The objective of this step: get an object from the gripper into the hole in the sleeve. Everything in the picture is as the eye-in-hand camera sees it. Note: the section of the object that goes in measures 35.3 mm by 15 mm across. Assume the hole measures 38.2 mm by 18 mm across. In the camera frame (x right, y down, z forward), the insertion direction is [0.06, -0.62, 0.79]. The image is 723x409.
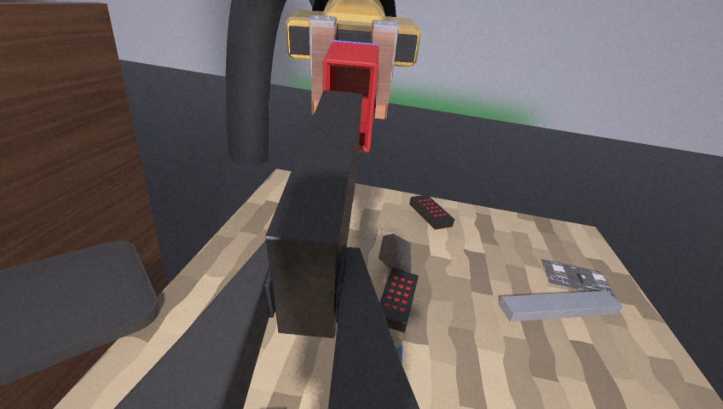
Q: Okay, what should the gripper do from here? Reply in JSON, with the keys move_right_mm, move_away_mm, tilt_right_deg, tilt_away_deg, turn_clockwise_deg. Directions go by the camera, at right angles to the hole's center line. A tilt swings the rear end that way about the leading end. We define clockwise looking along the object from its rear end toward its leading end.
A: {"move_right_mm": 0.7, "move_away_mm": 0.5, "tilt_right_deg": 0, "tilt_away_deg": 0, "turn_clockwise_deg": 0}

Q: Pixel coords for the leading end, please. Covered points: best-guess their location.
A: (341, 132)

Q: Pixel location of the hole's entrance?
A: (348, 109)

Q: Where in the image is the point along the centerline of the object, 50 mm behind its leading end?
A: (324, 208)

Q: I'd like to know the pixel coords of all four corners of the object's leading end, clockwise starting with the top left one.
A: (324, 90), (361, 94), (356, 169), (324, 166)

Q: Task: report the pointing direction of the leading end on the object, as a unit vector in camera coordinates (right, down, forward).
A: [0.06, -0.62, 0.79]

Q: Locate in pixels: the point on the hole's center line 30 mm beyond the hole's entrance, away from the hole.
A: (341, 140)

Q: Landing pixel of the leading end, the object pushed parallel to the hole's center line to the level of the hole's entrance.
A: (346, 108)
